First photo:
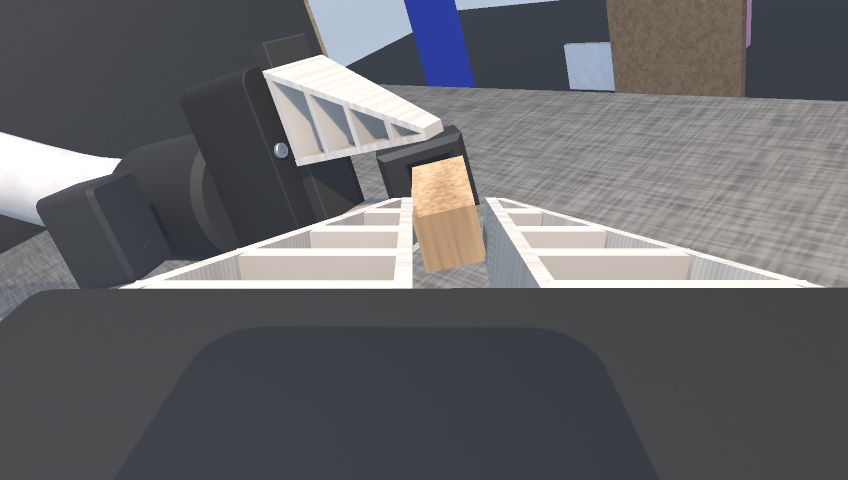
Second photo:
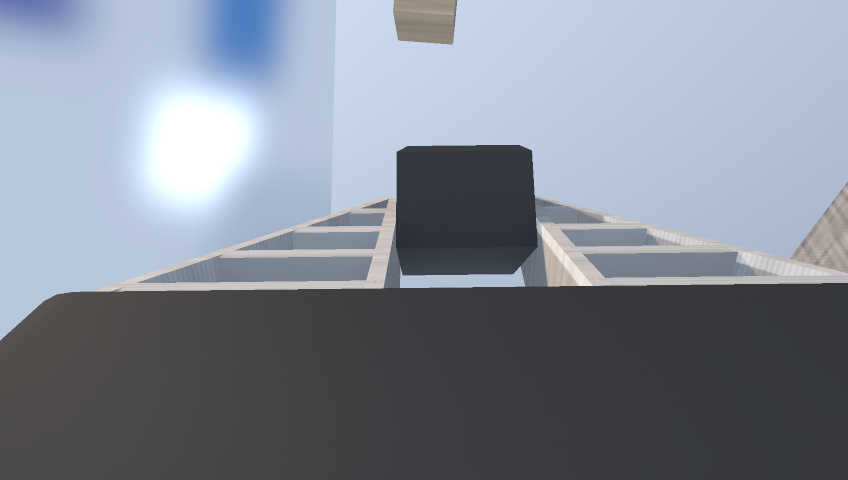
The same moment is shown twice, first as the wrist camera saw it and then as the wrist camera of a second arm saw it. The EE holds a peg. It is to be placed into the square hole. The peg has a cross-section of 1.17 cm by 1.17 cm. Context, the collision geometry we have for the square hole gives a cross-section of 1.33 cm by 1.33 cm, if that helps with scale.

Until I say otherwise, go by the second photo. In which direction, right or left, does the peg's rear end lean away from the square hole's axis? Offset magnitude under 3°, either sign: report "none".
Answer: Right
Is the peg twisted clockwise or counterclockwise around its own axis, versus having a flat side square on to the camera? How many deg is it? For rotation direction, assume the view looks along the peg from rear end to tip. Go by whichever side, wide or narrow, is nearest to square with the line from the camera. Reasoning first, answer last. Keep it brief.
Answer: Across its tip, its midline runs from x=395, y=26 to x=453, y=30
Square to the camera, that would run from x=395, y=25 to x=453, y=32
So it's rolled about 5° clockwise
Final answer: Clockwise, 5°
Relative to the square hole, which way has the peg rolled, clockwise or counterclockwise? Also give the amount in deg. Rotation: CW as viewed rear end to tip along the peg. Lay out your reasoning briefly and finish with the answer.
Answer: Across its tip, its midline runs from x=395, y=26 to x=453, y=30
Matched to the square hole, that would run from x=395, y=25 to x=453, y=31
So it's rolled about 2° clockwise
Final answer: Clockwise, 2°
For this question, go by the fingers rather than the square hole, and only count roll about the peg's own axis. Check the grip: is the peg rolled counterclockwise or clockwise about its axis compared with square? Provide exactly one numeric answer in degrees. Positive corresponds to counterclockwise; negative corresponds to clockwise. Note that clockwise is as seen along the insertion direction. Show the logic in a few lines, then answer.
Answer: Across its tip, its midline runs from x=395, y=26 to x=453, y=30
Square in the fingers, that would run from x=397, y=30 to x=452, y=26
So it's rolled about 14° counterclockwise
Final answer: 14
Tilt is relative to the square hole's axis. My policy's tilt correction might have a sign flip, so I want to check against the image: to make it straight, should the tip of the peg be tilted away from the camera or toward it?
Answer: The tip should be tilted toward the camera.
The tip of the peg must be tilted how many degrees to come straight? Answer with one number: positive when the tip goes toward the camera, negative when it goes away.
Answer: +6°
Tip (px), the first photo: x=442, y=185
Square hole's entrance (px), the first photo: x=435, y=181
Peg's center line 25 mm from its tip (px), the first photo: x=449, y=232
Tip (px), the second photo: x=424, y=28
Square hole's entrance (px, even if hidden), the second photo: x=459, y=171
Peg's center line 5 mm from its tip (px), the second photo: x=426, y=5
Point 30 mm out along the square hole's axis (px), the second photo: x=455, y=30
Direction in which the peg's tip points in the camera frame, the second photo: [-0.10, 0.99, -0.13]
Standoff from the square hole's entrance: 30.6 mm
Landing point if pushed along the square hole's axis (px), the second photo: x=426, y=172
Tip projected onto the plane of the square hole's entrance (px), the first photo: x=430, y=160
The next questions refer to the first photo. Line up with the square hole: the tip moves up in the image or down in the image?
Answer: Down
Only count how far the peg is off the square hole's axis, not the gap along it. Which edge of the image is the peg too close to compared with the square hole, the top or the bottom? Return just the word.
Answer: top
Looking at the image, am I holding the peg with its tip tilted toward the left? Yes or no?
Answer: No
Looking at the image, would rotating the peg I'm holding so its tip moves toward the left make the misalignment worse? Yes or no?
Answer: No
